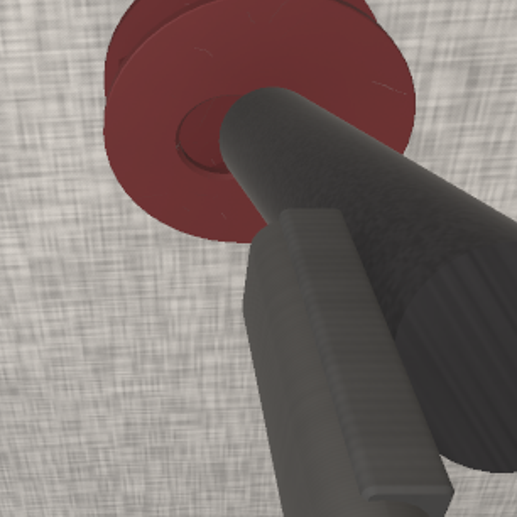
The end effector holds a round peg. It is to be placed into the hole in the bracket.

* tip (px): (271, 138)
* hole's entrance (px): (228, 138)
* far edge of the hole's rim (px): (239, 174)
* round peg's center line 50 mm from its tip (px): (336, 198)
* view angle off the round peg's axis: 20°
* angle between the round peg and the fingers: 24°
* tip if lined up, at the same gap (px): (236, 170)
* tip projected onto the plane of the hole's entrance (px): (261, 107)
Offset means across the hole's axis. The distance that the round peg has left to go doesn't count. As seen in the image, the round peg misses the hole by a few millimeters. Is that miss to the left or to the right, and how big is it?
To the right, 11.4 mm
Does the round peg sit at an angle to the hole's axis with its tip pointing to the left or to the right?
left
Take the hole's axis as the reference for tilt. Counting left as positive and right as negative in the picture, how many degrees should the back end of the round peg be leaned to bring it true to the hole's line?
9°
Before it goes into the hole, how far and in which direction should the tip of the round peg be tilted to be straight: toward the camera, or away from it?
23° toward the camera
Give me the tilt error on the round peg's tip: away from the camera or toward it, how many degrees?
Away from the camera, 23°
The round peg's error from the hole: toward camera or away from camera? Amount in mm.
Toward camera, 7.9 mm.
